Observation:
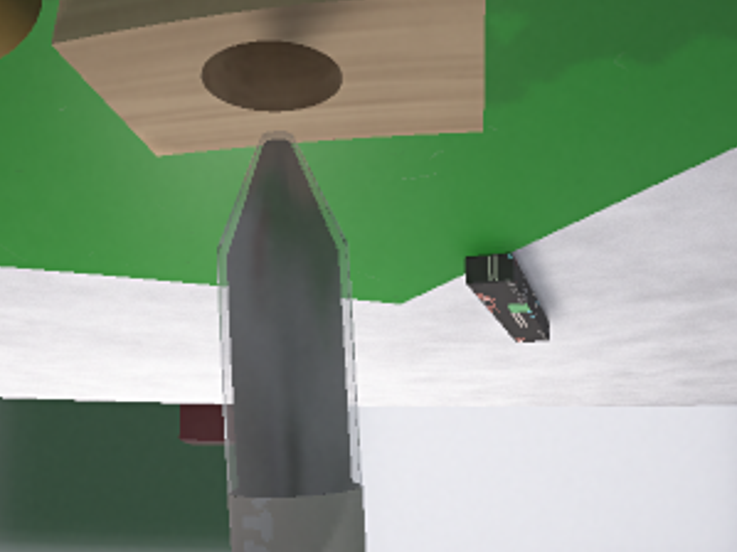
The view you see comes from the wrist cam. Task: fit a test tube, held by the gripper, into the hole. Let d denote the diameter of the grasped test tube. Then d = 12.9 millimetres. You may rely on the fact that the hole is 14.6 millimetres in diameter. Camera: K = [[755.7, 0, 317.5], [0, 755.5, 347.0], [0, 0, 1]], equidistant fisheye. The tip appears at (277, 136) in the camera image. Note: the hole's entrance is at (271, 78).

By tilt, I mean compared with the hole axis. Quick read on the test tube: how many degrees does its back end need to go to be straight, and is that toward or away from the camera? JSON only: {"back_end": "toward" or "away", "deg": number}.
{"back_end": "toward", "deg": 6}
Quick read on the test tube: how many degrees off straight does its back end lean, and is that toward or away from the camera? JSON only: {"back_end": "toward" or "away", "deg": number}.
{"back_end": "away", "deg": 6}
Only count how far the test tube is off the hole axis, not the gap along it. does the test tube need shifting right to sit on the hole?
no
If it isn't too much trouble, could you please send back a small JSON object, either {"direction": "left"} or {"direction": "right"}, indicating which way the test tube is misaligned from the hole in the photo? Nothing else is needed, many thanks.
{"direction": "right"}
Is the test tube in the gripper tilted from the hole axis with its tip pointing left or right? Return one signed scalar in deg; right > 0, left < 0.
-4
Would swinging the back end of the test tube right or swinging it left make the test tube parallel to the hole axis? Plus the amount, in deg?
Left, 4°
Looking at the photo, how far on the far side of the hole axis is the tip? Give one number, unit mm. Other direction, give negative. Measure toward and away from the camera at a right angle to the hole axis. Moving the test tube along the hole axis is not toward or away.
0.8
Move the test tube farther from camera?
No
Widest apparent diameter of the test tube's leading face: 32 px
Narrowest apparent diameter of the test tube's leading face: 11 px
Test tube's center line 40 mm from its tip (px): (298, 541)
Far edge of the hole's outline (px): (271, 111)
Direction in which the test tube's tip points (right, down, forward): [-0.06, -1.00, 0.07]
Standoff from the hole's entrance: 6.3 mm
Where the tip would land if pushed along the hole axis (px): (278, 82)
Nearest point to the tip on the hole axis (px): (269, 132)
